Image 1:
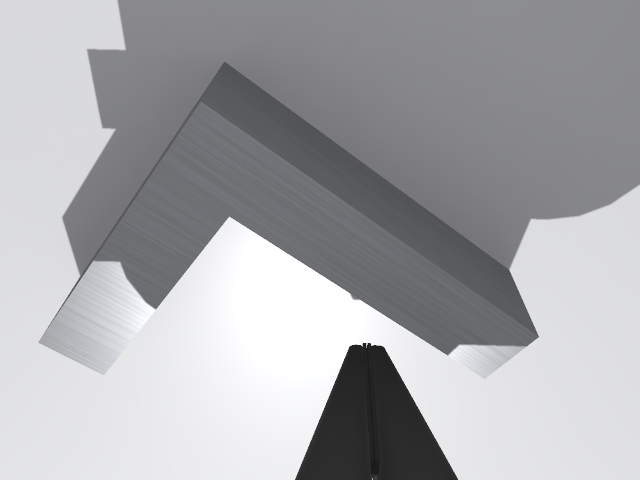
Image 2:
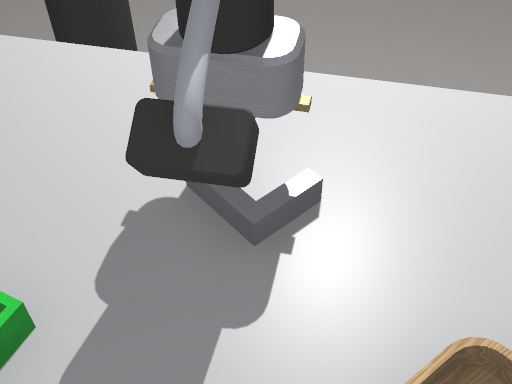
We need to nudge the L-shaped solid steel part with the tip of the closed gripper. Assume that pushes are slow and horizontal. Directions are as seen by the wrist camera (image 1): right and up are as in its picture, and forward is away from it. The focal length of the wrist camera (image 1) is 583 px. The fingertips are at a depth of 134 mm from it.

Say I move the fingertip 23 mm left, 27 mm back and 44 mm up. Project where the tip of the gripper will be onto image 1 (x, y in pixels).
(252, 145)

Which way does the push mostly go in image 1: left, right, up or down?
up

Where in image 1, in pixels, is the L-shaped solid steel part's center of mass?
(274, 236)

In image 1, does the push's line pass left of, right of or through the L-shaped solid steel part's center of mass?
Right of it

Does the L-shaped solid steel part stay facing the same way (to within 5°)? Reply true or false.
false

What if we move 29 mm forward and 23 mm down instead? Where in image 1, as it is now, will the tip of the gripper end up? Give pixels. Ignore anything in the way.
(357, 416)

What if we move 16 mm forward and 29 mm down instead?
(361, 455)
